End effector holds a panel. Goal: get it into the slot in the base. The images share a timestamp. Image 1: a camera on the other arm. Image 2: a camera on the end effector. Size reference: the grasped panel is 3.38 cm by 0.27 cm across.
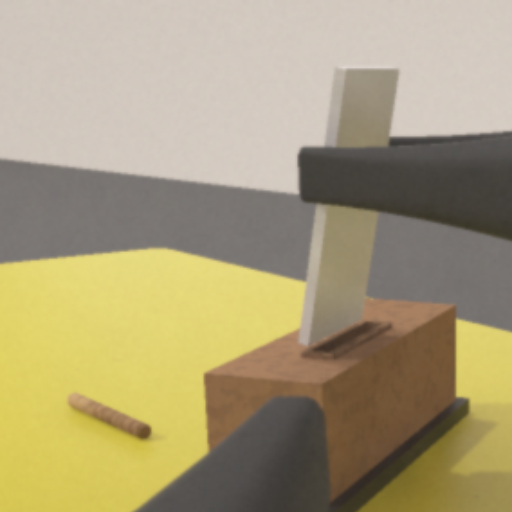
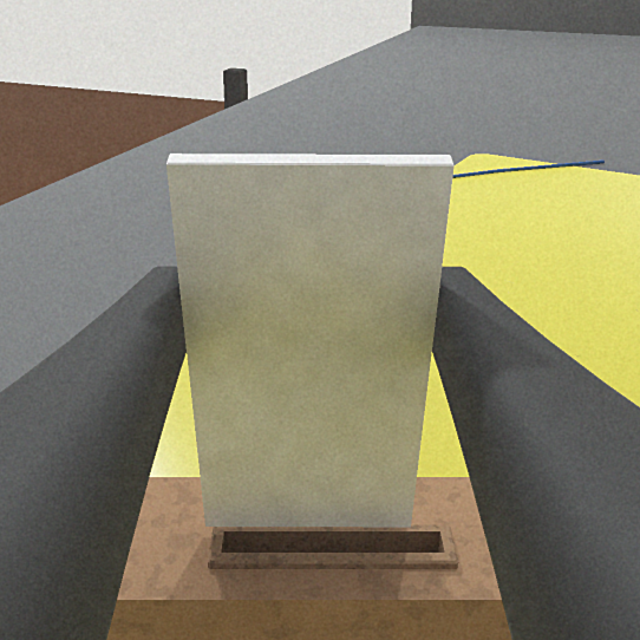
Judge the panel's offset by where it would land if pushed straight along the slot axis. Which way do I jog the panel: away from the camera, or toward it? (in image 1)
away
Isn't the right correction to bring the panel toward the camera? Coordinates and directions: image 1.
No
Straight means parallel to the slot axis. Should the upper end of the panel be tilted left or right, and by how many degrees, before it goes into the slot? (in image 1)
Left, 9 degrees
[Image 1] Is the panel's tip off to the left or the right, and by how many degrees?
The left, 9°
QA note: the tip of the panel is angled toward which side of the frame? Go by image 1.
Left
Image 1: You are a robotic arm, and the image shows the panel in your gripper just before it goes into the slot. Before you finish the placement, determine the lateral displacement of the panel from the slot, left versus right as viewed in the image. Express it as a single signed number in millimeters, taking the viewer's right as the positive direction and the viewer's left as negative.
-4 mm
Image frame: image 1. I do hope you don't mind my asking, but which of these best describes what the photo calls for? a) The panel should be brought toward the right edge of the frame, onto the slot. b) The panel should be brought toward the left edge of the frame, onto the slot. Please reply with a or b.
a
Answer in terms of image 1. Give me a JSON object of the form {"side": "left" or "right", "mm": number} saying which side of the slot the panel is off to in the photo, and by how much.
{"side": "left", "mm": 4}
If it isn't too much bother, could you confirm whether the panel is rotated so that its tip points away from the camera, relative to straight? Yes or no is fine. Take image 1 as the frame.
Yes
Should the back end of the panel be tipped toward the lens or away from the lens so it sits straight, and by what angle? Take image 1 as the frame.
Away from the lens, 4°
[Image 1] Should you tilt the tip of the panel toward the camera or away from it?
toward
